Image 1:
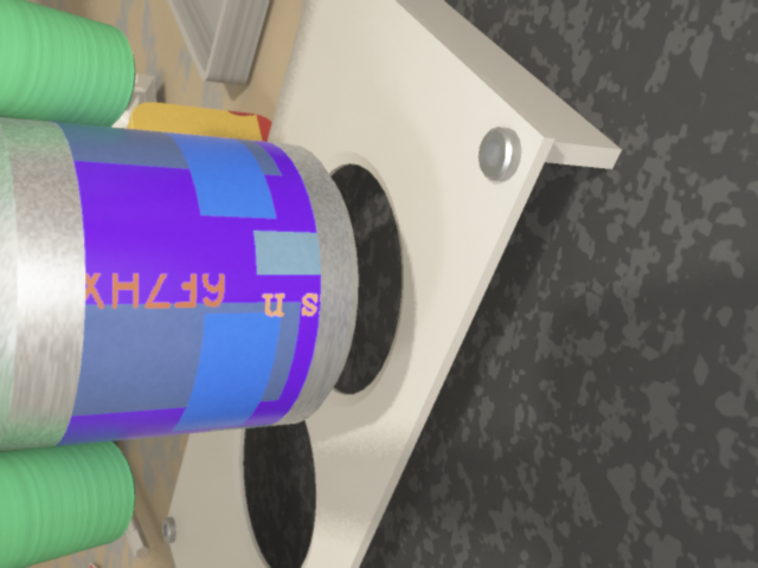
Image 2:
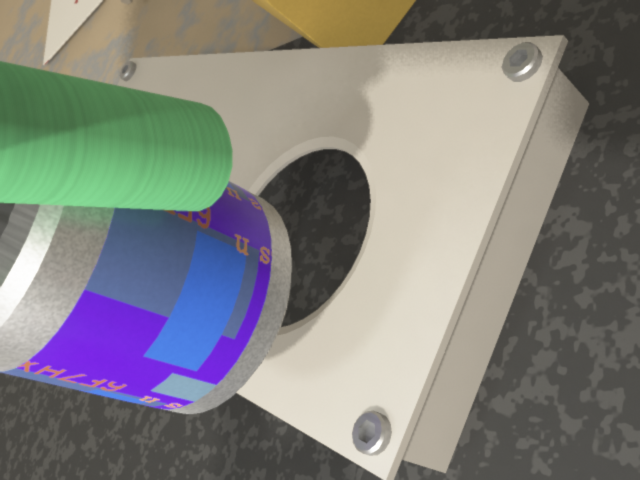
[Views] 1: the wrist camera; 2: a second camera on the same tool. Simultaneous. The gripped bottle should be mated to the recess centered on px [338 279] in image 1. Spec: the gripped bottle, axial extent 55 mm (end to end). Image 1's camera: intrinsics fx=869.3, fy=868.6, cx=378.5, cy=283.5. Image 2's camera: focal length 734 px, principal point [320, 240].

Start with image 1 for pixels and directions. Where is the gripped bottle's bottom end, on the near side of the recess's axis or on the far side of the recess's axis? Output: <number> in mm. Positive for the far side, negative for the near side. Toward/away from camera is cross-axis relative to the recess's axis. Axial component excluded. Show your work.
Image 1: leading end at [295, 283], recess at [338, 279]
Image 2: leading end at [219, 302], recess at [291, 232]
Let g be the gap along the axis, d the offset away from image 1's camera, and s the offset downward in image 1
s ≈ 0.9 mm
In image 1 it looks 6.2 mm out along the axis: 0.89 g + 0.45 d = 6.2
In image 2 it looks 16.9 mm across the axis (down is positive): -0.71 d + 0.71 s = 16.9
Solving: g = 18.5 mm, d = -22.9 mm
Answer: -22.9
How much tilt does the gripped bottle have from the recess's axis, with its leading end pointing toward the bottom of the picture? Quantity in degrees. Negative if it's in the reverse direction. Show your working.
Leading end at [295, 283]
30 mm back along its center line: [80, 283]
If it were straight, that would be at [78, 281]
The difference has a component of 2.3 px toward the bottom of the picture
At about 7.93 px/mm, that's 2.3 / 7.93 = 0.3 mm
Its back end leans asin(0.3 / 30) = 1° that way, so its leading end points toward the top of the picture
Answer: -1
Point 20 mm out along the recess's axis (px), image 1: [230, 277]
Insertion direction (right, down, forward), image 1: [0.87, 0.01, 0.49]
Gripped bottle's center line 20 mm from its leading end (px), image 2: [122, 267]
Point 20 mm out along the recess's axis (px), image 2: [218, 192]
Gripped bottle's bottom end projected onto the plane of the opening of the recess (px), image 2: [292, 333]
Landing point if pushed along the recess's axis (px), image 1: [405, 285]
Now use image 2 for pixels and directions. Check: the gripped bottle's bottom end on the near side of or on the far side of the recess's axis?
Near side
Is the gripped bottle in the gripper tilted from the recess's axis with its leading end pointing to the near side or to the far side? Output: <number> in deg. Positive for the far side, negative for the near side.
1
